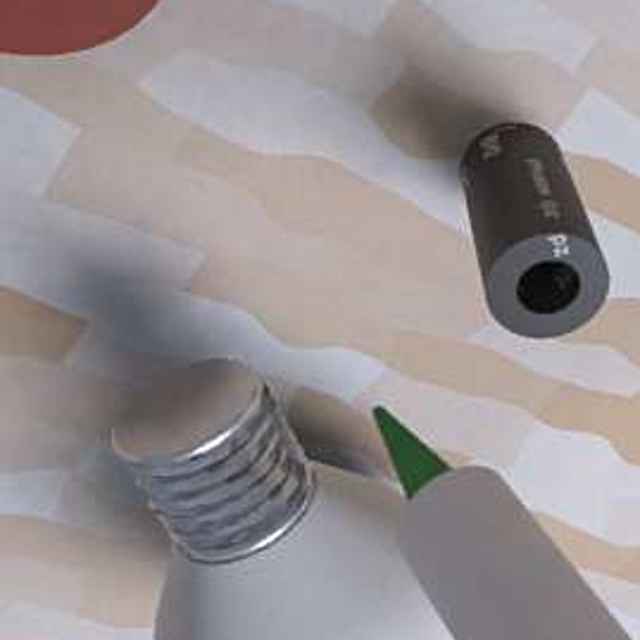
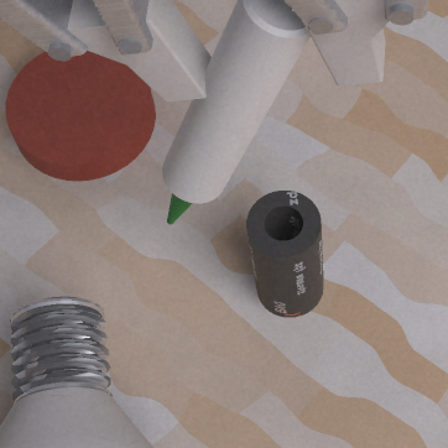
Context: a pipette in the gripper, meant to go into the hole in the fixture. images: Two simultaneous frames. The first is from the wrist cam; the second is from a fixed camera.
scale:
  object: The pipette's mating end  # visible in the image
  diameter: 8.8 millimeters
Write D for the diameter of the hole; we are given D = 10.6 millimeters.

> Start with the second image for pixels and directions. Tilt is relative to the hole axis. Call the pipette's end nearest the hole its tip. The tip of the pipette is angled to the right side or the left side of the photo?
It is angled to the left side.
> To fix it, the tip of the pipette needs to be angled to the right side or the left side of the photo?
It needs to be angled to the right side.
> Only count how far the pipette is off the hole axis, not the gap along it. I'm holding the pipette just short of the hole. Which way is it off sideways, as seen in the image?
Left.
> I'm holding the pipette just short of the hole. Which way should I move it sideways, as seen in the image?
Right.
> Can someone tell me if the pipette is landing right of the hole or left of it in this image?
It's landing left of it.
